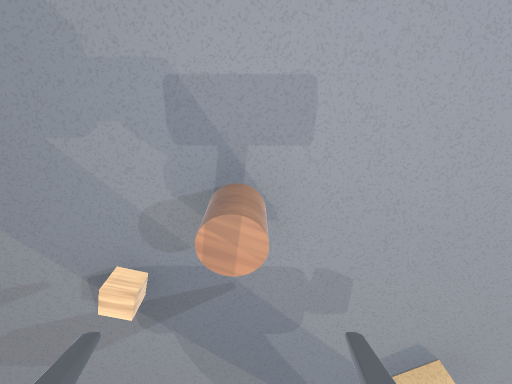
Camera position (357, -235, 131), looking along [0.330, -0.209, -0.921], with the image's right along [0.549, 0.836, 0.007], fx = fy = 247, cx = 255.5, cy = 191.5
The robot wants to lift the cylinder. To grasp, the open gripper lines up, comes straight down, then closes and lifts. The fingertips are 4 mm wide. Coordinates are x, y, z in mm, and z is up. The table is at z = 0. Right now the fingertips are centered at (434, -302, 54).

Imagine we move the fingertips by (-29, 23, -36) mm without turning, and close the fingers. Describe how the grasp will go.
It's held firmly, and lifts cleanly.

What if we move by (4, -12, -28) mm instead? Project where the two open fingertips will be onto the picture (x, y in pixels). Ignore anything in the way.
(119, 301) and (312, 302)

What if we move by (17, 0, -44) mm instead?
(161, 285) and (333, 286)

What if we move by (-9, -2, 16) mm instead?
(53, 363) and (345, 363)

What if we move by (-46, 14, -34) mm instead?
(89, 207) and (307, 208)

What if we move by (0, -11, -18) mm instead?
(104, 311) and (314, 311)
